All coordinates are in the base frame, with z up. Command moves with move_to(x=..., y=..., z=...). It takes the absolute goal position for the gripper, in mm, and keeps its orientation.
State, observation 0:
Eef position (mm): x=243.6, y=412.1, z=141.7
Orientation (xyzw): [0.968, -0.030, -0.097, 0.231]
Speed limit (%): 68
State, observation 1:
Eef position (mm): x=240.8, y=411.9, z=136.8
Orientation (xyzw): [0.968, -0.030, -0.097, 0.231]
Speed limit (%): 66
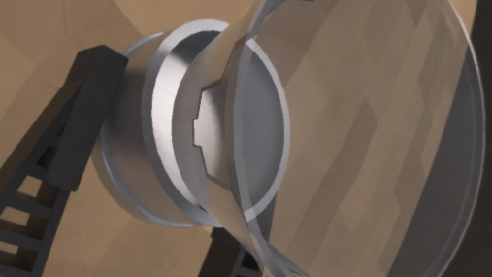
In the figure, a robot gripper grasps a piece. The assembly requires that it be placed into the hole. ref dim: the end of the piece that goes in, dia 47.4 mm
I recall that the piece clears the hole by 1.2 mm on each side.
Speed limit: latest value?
66%
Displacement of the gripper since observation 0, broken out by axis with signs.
x=-2.8, y=-0.2, z=-4.9
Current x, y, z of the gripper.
x=240.8, y=411.9, z=136.8
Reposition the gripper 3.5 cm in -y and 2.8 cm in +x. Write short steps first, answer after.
Now at x=240.8, y=411.9, z=136.8
Move by x=28.0, y=-35.0, z=0.0
x: 240.8 + 28.0 = 268.8
y: 411.9 - 35.0 = 376.9
z: 136.8 + 0.0 = 136.8
Answer: move_to(x=268.8, y=376.9, z=136.8)
